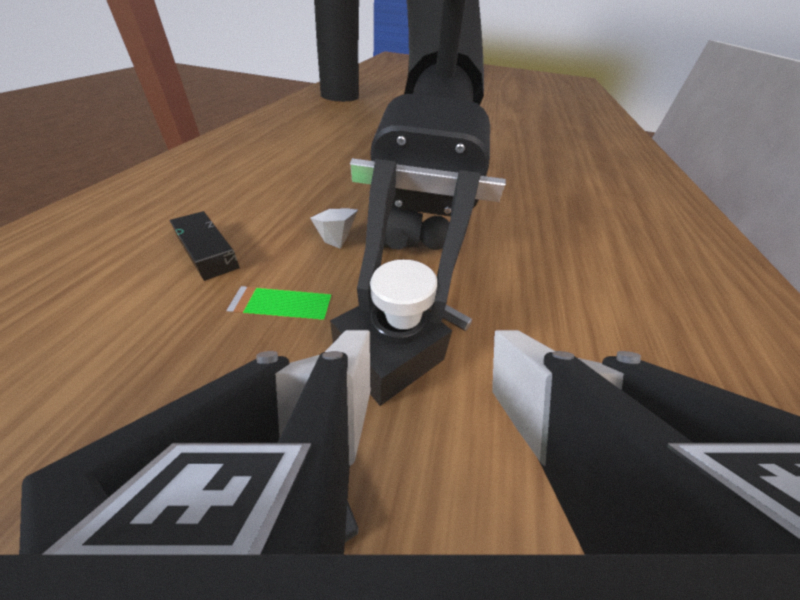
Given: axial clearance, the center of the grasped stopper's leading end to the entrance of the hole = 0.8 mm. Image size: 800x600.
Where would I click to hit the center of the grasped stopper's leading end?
(403, 316)
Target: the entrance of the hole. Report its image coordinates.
(398, 315)
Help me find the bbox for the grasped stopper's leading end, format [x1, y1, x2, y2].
[386, 304, 420, 329]
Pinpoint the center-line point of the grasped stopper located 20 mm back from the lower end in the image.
(403, 286)
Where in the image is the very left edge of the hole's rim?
(376, 313)
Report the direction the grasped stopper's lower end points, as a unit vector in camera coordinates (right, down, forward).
[0.01, 0.72, 0.70]
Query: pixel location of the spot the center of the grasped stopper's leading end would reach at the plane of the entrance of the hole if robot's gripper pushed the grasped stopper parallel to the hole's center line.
(403, 317)
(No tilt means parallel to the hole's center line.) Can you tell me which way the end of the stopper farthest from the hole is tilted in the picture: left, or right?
Left
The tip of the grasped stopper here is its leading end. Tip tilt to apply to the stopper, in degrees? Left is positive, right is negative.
+5°
